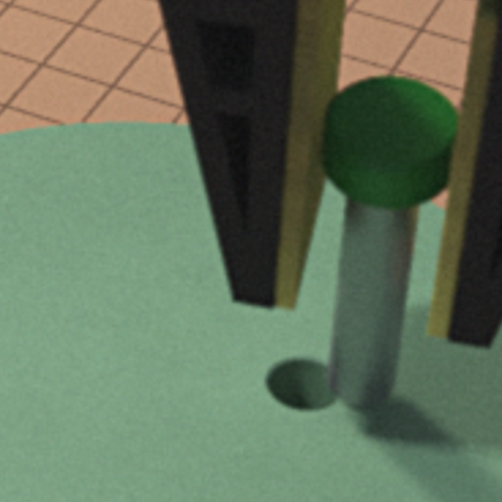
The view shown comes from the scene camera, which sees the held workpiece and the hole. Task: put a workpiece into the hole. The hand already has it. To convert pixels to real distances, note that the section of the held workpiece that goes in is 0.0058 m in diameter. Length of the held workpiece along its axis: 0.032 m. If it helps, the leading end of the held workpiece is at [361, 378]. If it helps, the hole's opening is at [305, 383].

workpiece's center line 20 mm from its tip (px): [380, 223]
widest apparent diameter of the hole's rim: 76 px
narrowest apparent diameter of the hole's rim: 51 px
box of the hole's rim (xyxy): [267, 357, 343, 409]
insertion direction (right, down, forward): [0.01, 0.78, 0.63]
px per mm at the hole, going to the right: 11.9
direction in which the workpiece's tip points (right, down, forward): [0.04, 0.66, 0.75]
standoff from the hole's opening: 1.6 mm
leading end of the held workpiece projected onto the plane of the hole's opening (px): [359, 391]
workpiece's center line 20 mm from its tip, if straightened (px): [384, 194]

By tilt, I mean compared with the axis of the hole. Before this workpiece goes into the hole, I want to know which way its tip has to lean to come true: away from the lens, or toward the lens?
Toward the lens

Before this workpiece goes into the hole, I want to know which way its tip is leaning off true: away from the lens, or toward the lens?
Away from the lens

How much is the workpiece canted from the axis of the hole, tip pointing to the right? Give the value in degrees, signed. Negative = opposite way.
0.3

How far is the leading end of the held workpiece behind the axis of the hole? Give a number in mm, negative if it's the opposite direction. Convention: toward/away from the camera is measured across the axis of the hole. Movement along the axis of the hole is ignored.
-0.2

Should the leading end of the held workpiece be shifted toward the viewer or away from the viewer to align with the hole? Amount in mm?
0.2 mm away
